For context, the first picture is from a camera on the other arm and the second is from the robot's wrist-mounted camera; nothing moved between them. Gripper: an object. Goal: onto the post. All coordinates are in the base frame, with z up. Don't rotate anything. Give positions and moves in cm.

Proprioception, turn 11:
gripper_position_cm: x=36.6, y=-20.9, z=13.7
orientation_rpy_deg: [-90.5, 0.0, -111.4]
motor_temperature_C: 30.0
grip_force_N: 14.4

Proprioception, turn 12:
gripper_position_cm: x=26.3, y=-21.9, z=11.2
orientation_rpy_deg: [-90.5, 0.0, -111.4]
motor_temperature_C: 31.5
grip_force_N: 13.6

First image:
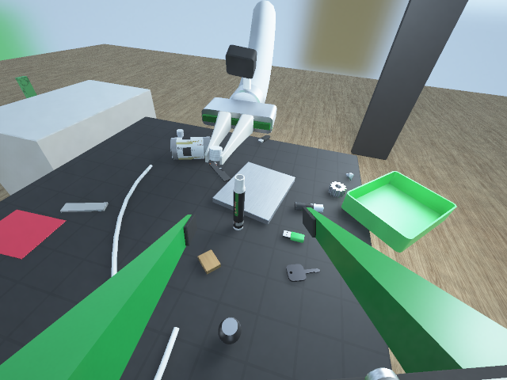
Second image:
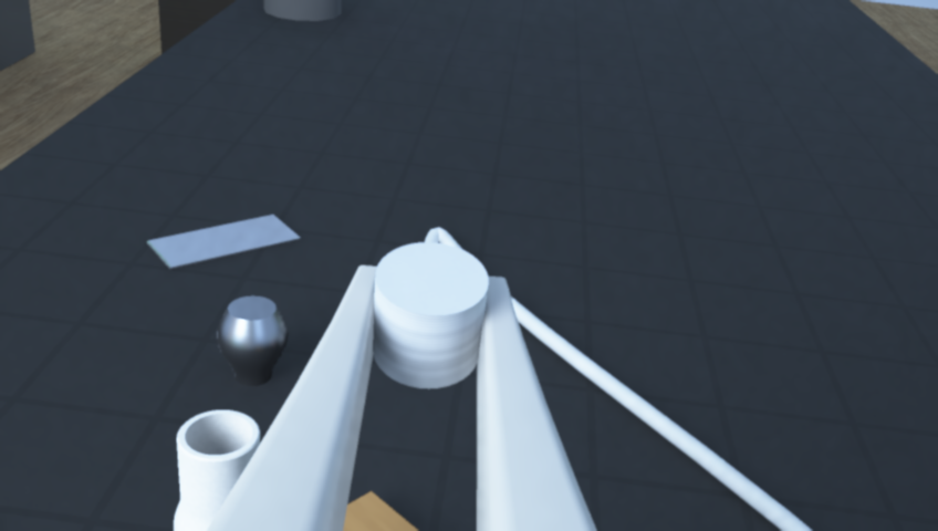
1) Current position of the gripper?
x=26.3, y=-21.9, z=11.2

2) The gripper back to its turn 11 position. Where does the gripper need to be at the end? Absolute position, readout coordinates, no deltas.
x=36.6, y=-20.9, z=13.7
